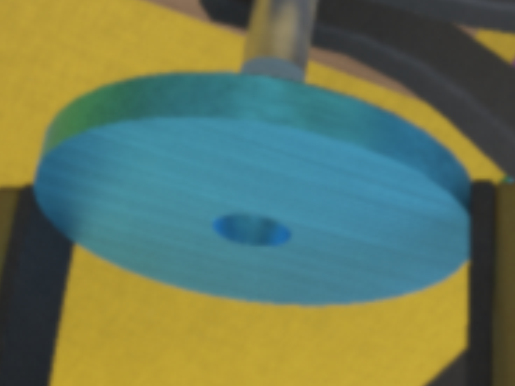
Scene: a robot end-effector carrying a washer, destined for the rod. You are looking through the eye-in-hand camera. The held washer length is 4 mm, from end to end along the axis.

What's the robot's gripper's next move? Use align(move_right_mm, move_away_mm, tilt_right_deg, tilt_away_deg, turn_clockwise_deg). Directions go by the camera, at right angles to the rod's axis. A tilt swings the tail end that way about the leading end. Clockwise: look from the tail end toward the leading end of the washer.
align(-0.2, -0.1, 0, 0, 0)
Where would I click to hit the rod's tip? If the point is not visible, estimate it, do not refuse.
(272, 75)
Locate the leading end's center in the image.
(257, 189)
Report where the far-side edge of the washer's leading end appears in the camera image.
(247, 265)
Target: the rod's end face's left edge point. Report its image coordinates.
(239, 70)
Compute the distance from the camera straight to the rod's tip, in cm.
9.2 cm
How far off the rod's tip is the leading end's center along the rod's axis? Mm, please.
12 mm
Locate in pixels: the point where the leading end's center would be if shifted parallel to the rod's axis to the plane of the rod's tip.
(274, 76)
